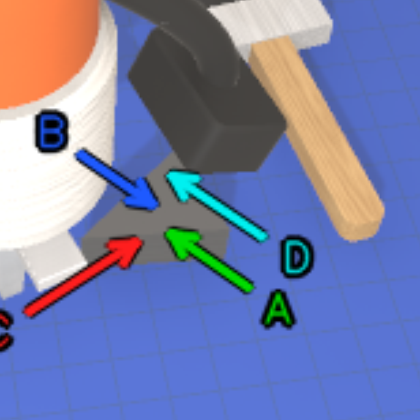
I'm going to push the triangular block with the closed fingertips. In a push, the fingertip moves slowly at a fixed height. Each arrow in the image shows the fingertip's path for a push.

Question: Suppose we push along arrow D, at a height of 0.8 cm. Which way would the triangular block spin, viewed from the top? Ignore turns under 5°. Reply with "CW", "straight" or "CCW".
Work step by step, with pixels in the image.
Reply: The push goes from (262, 237) to (172, 175).
In the image, it goes mostly left.
The center of mass is at (160, 220).
The push's line passes above the center of mass.
Pushing left, above the center of mass, turns it counterclockwise.
Answer: CCW
